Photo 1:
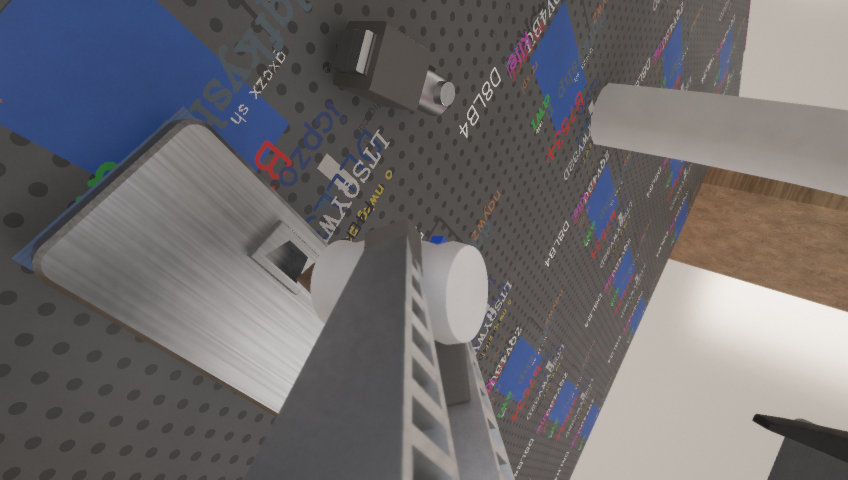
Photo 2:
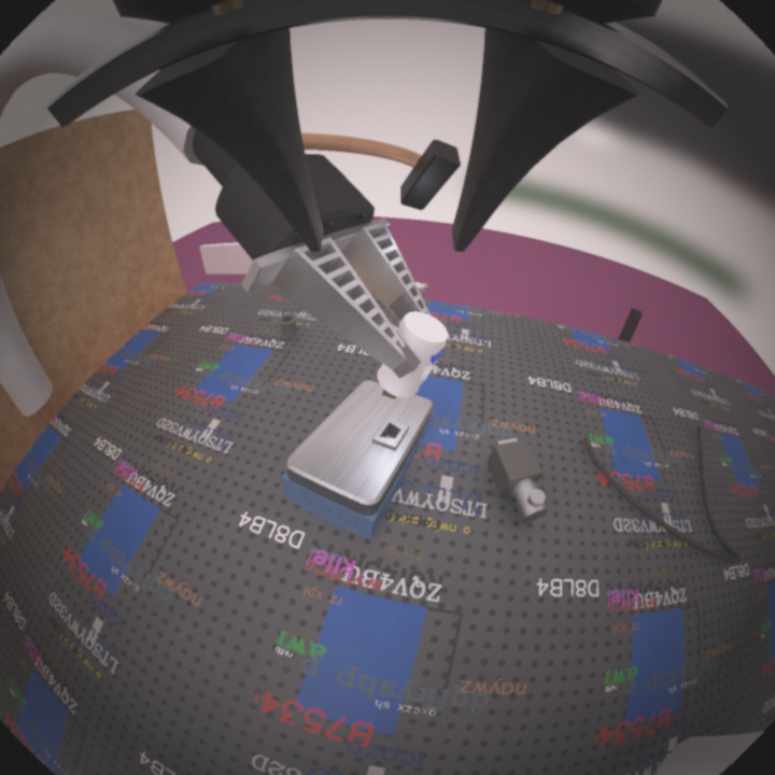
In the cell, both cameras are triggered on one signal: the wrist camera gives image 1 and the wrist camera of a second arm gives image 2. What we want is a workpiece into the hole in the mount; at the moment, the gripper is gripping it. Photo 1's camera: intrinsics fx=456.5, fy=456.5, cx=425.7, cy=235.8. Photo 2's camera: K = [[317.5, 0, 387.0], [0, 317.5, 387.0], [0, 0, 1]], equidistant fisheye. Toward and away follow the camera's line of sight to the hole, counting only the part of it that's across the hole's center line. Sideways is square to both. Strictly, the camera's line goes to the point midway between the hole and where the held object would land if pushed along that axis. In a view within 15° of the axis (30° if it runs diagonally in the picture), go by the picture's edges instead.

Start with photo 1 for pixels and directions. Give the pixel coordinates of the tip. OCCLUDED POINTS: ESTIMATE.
[315, 281]
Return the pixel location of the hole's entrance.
[290, 259]
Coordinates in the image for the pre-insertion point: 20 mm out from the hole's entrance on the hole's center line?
[314, 270]
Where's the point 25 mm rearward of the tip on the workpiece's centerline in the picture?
[372, 286]
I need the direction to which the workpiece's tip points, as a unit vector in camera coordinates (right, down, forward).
[-0.86, 0.00, 0.52]
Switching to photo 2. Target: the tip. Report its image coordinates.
[392, 392]
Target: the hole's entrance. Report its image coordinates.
[391, 431]
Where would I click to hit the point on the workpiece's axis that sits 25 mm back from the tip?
[405, 366]
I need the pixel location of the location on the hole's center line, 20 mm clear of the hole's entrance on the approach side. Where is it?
[394, 410]
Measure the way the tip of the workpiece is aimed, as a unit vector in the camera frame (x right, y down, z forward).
[-0.32, 0.64, 0.70]
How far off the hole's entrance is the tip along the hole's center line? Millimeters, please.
31.3 mm
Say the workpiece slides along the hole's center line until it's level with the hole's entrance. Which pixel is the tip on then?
[387, 426]
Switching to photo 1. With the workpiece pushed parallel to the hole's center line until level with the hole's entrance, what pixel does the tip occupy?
[276, 262]
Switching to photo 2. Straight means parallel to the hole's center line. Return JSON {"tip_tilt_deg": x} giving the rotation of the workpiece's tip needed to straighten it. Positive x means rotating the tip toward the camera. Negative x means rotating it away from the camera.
{"tip_tilt_deg": 12}
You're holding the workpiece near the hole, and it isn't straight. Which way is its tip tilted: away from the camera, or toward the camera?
away
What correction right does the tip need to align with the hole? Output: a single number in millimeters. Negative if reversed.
+2.9
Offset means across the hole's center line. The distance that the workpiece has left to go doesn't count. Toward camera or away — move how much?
5.0 mm toward the camera.
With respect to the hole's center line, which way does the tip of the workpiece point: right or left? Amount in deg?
left, 15°
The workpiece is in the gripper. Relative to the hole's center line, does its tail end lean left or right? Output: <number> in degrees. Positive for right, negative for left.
+15
